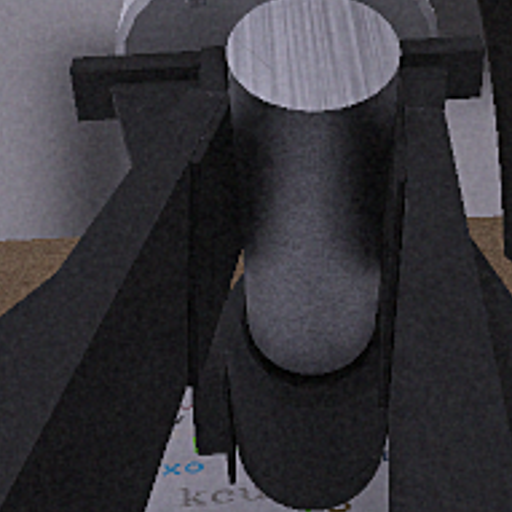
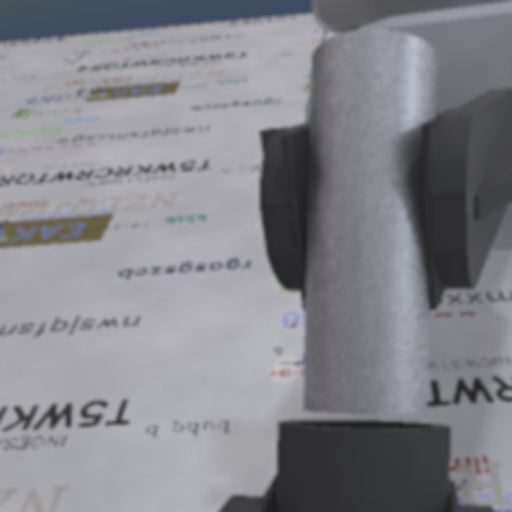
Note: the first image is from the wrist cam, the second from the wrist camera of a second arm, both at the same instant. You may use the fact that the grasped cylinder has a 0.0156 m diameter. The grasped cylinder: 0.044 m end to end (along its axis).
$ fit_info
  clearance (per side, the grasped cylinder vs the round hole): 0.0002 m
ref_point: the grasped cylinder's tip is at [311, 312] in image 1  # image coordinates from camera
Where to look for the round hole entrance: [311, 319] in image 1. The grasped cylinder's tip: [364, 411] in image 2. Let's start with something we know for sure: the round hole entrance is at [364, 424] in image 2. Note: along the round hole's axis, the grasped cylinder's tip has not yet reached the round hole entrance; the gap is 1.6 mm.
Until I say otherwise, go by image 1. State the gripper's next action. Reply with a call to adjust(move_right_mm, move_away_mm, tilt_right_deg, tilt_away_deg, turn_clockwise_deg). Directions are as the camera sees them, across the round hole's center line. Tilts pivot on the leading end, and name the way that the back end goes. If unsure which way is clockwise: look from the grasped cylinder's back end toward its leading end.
adjust(0.0, 0.0, 0, 0, 0)
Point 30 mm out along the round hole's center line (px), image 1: [312, 158]
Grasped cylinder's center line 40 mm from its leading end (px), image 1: [313, 75]
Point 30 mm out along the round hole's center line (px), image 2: [370, 184]
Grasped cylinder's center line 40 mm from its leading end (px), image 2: [373, 90]
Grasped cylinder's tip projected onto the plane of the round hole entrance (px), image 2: [364, 424]
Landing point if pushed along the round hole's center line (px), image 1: [311, 319]
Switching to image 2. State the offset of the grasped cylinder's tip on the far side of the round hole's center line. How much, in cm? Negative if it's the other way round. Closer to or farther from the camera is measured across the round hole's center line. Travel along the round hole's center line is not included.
0.00
